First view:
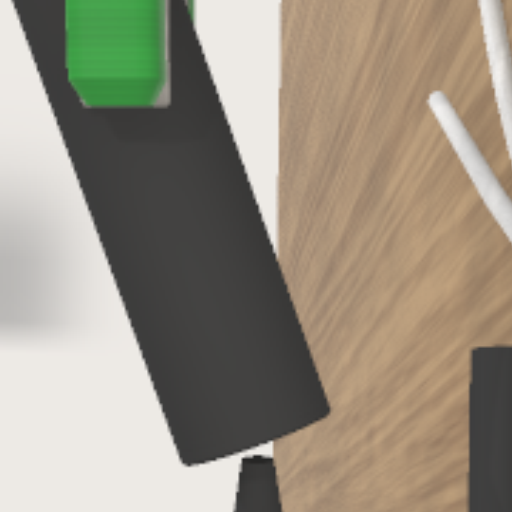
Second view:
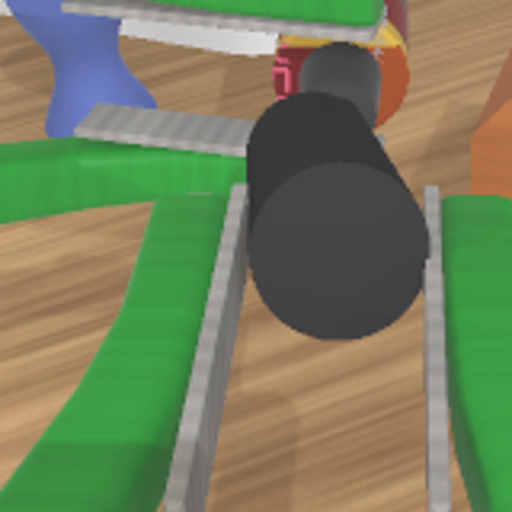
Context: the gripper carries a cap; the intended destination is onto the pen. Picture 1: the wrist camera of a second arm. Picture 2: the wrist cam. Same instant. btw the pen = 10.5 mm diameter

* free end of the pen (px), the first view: (257, 459)
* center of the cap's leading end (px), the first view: (257, 438)
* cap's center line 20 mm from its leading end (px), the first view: (184, 238)
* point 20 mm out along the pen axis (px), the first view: (256, 253)
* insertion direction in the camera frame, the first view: [0.00, 0.98, 0.19]
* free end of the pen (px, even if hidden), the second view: (335, 143)
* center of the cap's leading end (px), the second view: (311, 155)
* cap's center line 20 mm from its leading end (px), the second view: (321, 189)
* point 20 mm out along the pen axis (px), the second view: (329, 237)
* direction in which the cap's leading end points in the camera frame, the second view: [-0.11, -0.09, 0.99]
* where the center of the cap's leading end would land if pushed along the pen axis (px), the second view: (312, 144)
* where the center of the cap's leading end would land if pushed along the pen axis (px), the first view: (257, 466)
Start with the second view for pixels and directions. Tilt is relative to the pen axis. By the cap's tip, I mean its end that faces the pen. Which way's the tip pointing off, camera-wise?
Away from the camera.
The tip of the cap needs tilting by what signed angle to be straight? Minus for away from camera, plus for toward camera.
+20°
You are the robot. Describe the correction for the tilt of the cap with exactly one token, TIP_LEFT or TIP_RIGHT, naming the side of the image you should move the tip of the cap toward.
TIP_RIGHT
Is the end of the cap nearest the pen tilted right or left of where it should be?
left
